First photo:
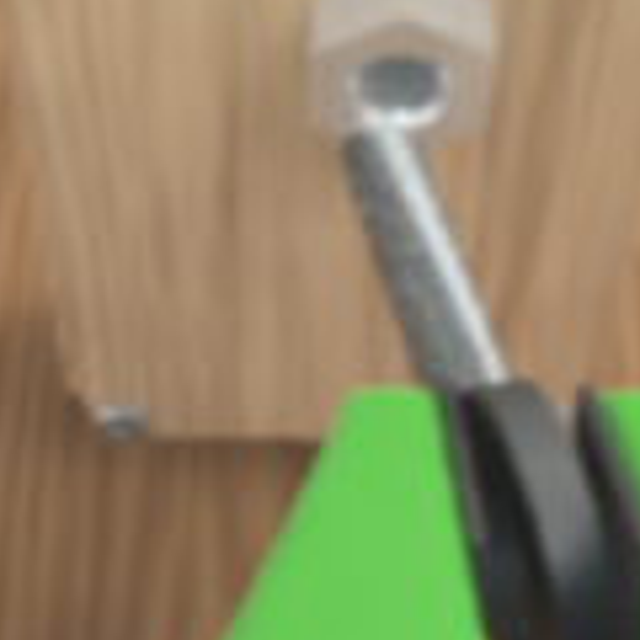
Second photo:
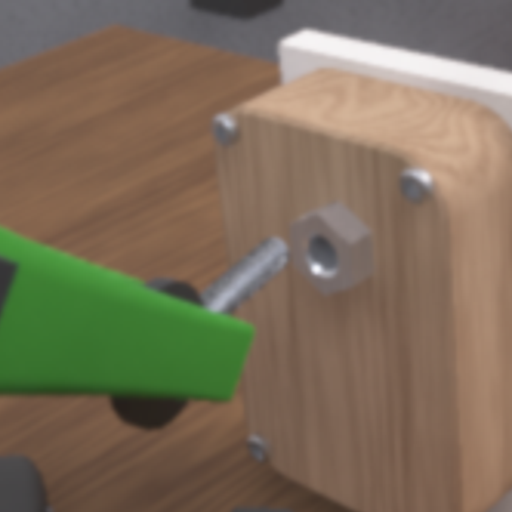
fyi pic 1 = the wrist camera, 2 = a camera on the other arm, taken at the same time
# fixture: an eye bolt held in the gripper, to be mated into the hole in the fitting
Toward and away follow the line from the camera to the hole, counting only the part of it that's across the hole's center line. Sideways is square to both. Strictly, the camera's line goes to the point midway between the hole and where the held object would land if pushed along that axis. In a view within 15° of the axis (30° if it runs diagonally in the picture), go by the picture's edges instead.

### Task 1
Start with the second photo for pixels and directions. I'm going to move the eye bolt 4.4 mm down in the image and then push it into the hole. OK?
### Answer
Not yet. Tilt the eye bolt's tail end 6° up in the image and 13° away from the camera, pivoting on its tip. Then make that move, and guide it straight in.
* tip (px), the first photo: x=374, y=143
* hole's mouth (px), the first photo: x=400, y=91
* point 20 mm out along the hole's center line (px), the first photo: x=407, y=294
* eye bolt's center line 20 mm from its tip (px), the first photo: x=450, y=350
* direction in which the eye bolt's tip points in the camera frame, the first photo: [-0.24, -0.76, 0.60]
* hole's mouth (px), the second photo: x=320, y=255
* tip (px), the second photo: x=275, y=252
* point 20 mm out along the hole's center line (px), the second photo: x=242, y=302
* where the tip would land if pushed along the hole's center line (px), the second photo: x=309, y=232
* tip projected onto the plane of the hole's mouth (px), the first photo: x=372, y=58
